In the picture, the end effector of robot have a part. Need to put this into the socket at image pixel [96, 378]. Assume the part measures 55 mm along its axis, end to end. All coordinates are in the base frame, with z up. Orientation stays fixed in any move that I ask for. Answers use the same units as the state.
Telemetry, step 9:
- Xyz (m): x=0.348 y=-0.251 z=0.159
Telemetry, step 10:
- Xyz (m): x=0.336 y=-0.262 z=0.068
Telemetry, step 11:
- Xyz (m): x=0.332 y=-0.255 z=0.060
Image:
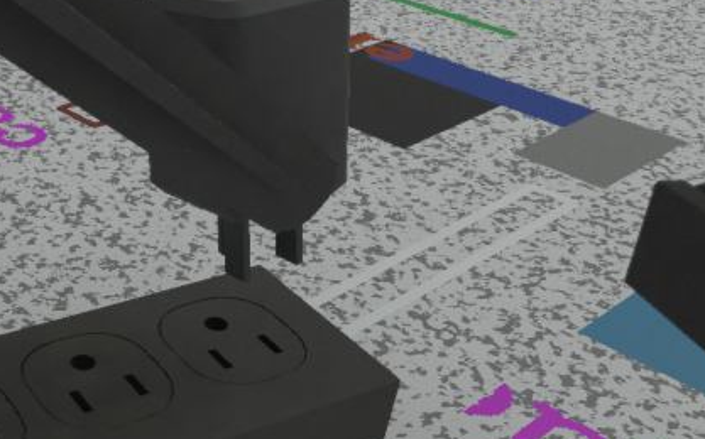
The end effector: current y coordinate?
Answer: -0.255
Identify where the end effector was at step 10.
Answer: x=0.336 y=-0.262 z=0.068
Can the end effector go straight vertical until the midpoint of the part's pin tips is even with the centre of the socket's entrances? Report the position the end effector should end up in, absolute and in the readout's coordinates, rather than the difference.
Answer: x=0.332 y=-0.255 z=0.040
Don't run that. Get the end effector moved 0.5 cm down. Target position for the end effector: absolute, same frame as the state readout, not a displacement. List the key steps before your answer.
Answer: Now at x=0.332 y=-0.255 z=0.060
Move by x=0.000 y=0.000 z=-0.005
x: 0.332 + 0.000 = 0.332
y: -0.255 + 0.000 = -0.255
z: 0.060 - 0.005 = 0.055
Answer: x=0.332 y=-0.255 z=0.055
